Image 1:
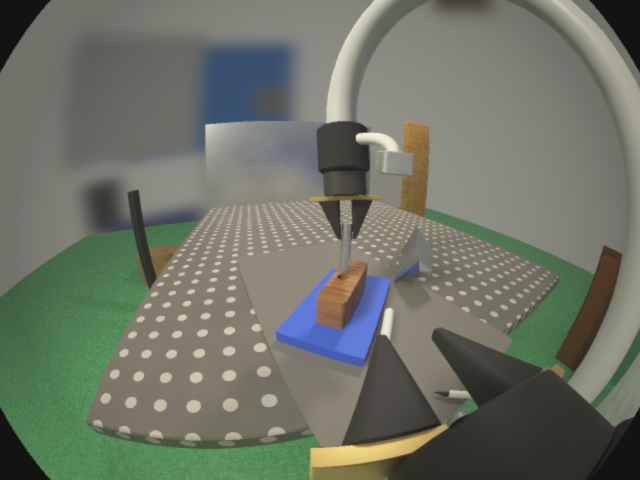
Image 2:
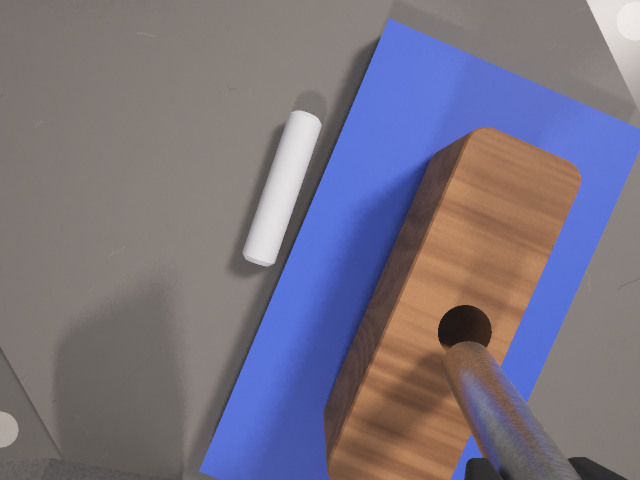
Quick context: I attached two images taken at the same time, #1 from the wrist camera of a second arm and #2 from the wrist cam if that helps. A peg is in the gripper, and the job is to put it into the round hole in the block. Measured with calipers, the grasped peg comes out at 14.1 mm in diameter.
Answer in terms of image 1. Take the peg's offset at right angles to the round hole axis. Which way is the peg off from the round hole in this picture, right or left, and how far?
Right, 0.9 mm
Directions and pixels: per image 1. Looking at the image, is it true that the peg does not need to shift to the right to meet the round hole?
Yes
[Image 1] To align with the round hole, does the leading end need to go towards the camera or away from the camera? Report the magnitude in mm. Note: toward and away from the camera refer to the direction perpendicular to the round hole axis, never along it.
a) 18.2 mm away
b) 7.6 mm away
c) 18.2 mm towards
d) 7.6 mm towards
d
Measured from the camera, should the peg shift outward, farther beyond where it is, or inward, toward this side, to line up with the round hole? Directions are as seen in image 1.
Inward
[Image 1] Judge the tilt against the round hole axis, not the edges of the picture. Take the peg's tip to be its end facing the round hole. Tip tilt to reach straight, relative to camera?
12° away from the camera.
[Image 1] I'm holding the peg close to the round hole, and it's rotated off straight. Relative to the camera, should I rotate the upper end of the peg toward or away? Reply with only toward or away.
toward
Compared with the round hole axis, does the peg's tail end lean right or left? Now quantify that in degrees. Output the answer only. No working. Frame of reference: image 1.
1° right
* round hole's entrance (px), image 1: (343, 276)
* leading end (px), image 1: (344, 269)
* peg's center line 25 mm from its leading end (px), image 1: (345, 251)
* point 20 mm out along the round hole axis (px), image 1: (343, 263)
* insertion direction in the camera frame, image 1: [0.00, 0.95, 0.33]
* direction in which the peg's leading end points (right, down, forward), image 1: [-0.05, 0.99, 0.13]
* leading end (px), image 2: (466, 364)
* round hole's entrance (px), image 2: (464, 331)
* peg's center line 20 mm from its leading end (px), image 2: (491, 405)
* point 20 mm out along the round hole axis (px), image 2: (491, 350)
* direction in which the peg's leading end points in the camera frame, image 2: [0.03, -0.24, 0.97]
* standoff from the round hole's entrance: 7.1 mm
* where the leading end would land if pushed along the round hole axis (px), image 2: (458, 357)
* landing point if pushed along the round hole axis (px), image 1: (343, 274)
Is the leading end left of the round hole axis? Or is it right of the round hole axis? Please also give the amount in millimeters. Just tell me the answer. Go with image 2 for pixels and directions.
1.7 mm left
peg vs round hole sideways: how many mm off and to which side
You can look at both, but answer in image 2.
1.7 mm, left
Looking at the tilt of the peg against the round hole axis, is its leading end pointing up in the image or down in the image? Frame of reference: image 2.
up
